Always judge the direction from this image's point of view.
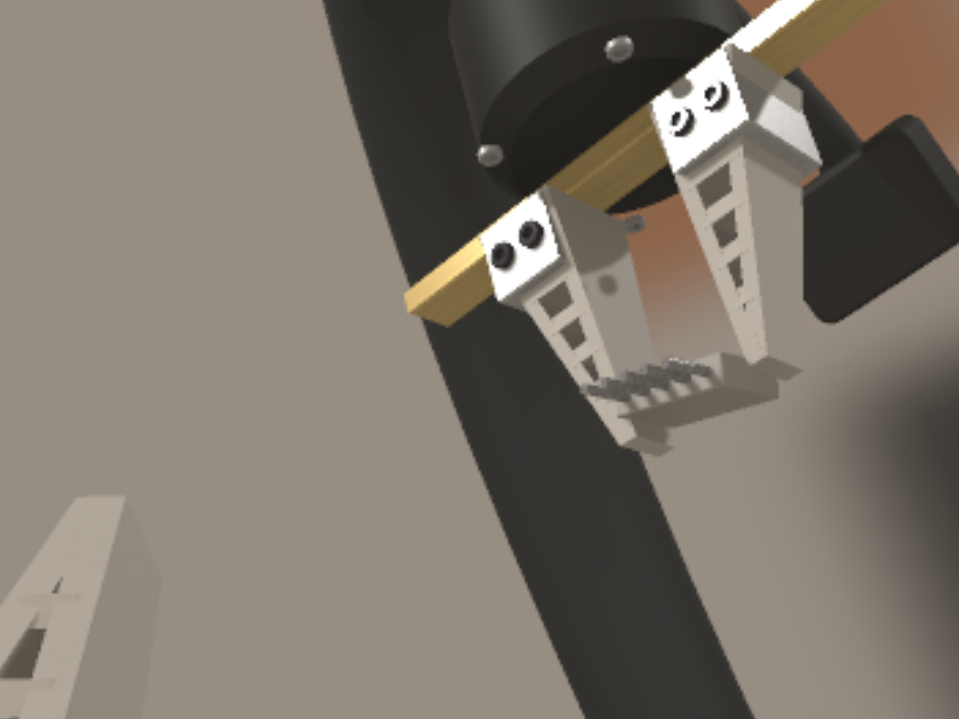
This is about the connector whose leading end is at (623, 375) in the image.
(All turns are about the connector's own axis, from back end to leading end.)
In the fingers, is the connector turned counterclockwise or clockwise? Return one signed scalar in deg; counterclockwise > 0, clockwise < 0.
-17

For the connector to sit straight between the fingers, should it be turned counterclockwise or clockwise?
Counterclockwise

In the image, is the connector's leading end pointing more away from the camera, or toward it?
Toward
